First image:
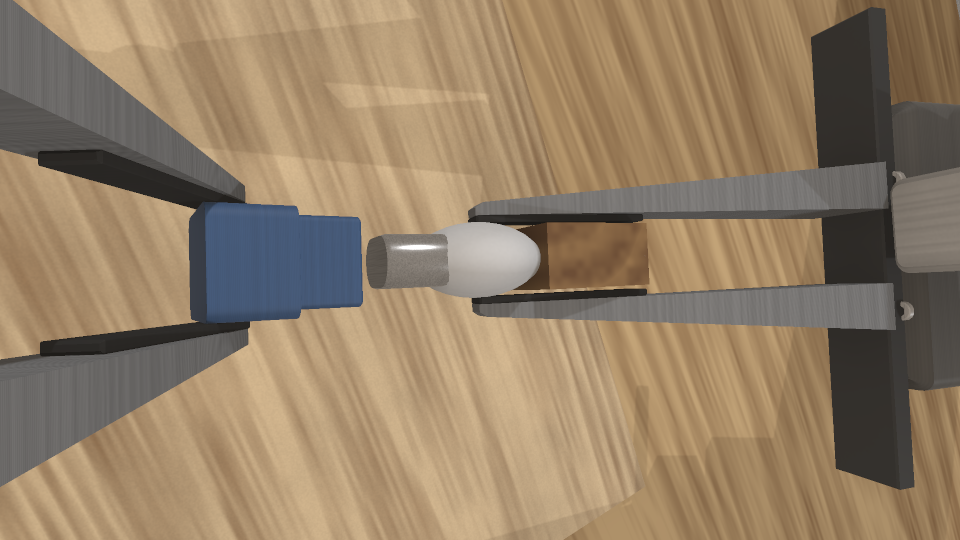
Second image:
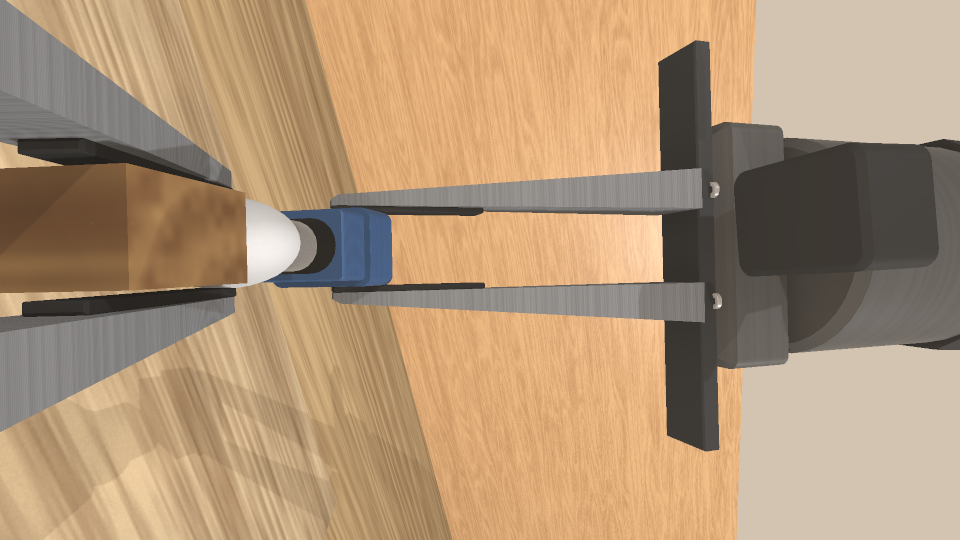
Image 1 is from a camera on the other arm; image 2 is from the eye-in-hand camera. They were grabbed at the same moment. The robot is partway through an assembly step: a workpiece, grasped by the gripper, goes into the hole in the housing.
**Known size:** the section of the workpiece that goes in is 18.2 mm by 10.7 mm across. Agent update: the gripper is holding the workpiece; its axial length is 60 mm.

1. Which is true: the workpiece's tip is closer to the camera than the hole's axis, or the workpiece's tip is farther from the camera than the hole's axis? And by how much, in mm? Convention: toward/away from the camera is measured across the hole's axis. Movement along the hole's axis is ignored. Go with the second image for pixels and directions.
closer, 0.1 mm

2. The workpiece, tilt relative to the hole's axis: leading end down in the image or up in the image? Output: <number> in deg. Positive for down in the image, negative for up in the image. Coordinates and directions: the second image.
0

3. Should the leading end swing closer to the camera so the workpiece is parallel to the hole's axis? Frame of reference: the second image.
yes
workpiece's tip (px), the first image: (376, 262)
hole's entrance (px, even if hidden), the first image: (341, 264)
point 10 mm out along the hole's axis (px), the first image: (389, 264)
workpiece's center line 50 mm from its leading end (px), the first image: (584, 257)
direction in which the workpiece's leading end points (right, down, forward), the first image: [-0.91, 0.03, -0.41]
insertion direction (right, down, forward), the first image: [-0.85, 0.01, -0.52]
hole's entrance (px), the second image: (295, 246)
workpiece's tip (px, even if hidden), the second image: (277, 246)
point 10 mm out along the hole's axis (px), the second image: (269, 244)
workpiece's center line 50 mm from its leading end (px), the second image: (104, 234)
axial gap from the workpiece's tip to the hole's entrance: 7.1 mm
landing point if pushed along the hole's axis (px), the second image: (295, 247)
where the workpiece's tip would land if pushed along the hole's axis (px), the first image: (341, 262)
